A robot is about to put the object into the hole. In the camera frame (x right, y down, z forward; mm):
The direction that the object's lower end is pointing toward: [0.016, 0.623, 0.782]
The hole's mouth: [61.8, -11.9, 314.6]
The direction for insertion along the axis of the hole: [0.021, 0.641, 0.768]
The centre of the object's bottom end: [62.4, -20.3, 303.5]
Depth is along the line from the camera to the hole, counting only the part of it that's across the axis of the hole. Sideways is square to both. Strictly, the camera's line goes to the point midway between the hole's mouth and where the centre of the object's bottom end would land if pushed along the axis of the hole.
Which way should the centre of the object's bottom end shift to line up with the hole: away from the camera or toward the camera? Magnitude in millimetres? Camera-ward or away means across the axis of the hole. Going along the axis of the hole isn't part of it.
0.4 mm away
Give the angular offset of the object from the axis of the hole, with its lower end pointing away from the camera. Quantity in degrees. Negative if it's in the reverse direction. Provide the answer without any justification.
+1.2
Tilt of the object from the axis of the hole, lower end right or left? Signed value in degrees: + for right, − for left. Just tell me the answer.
-0.6
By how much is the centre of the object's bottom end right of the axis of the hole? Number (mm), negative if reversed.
+1.1
